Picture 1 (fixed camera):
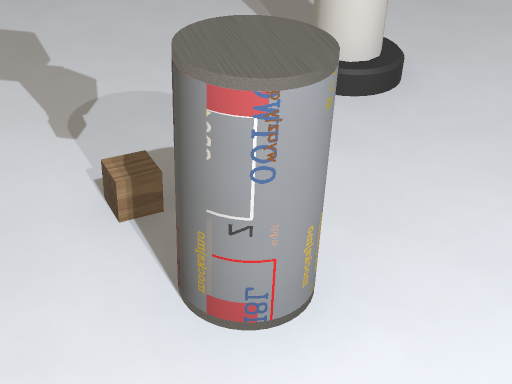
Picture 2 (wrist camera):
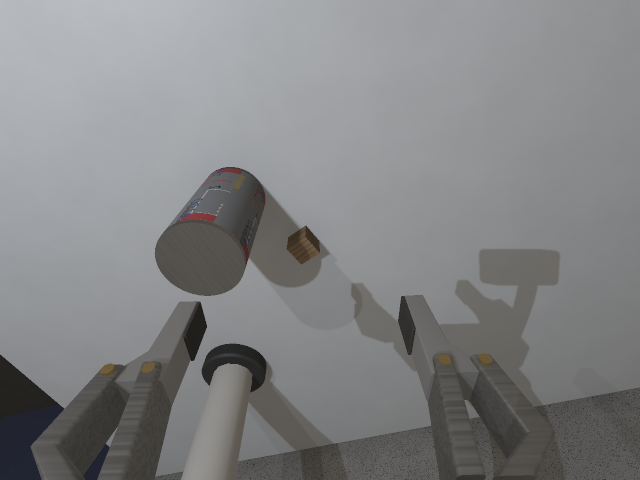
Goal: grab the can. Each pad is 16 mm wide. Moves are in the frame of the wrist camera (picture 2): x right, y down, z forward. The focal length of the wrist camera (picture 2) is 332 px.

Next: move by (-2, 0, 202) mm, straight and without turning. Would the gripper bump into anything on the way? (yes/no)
yes

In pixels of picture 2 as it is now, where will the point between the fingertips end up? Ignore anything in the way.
(309, 271)

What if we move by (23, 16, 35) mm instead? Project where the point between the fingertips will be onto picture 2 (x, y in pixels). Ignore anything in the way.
(344, 325)

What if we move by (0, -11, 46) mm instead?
(305, 278)
